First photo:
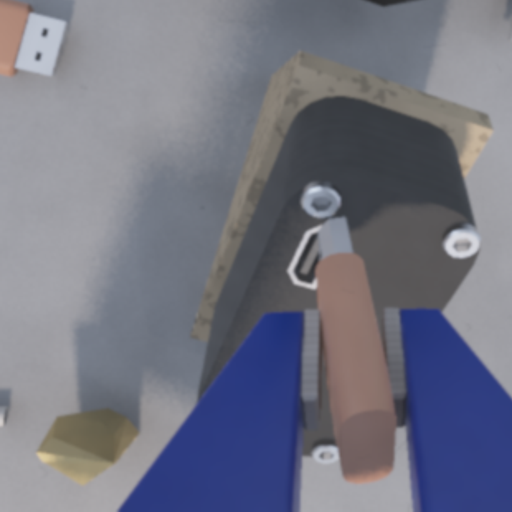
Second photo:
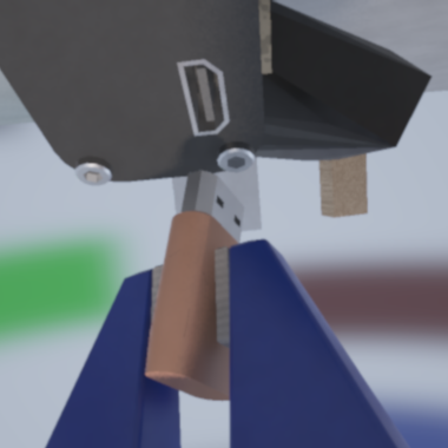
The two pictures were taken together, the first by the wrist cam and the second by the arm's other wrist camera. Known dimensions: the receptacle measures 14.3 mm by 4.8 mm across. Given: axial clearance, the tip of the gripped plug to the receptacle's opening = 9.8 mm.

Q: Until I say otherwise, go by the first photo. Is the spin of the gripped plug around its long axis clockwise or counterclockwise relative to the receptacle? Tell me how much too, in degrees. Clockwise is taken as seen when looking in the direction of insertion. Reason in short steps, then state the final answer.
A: Across its tip, its midline runs from [318, 249] to [345, 246]
Matched to the receptacle, that would run from [319, 246] to [344, 250]
So it's rolled about 23° counterclockwise
=> Counterclockwise, 23°

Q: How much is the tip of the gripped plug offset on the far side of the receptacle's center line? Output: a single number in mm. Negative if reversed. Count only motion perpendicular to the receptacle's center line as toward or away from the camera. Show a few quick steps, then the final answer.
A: The first photo: tip at [332, 248], receptacle at [313, 256]
The second photo: tip at [220, 193], receptacle at [206, 100]
Let g be the gap along the axis, d the offset away from the first photo's camera, and s the offset to the right in the first photo
s ≈ 3.3 mm
In the first photo it looks -1.4 mm out along the axis: 0.7 g + 0.72 d - 0.01 s = -1.4
In the second photo it looks 15.2 mm out along the axis: 0.71 g - 0.63 d + 0.31 s = 15.2
Solving: g = 9.8 mm, d = -11.4 mm
=> -11.4

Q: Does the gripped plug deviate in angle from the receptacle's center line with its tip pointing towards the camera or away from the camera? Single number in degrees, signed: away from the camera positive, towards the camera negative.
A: -4

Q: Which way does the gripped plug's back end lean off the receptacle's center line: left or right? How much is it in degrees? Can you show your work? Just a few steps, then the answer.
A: Tip at [332, 248]
30 mm back along its center line: [363, 419]
If it were straight, that would be at [331, 412]
The difference has a component of 32.7 px right
At about 7.74 px/mm, that's 32.7 / 7.74 = 4.2 mm
Its back end leans asin(4.2 / 30) = 8° that way, so its tip points left
=> Right, 8°
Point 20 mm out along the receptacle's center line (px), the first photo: [309, 344]
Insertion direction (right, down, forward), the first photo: [-0.02, -0.54, 0.84]
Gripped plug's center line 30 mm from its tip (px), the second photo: [195, 361]
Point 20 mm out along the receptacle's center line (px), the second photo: [208, 206]
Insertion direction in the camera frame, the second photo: [-0.02, -0.91, 0.41]
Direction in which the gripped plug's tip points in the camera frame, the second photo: [0.13, -0.91, 0.40]
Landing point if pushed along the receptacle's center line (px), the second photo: [218, 148]
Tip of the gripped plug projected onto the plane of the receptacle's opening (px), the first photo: [332, 209]
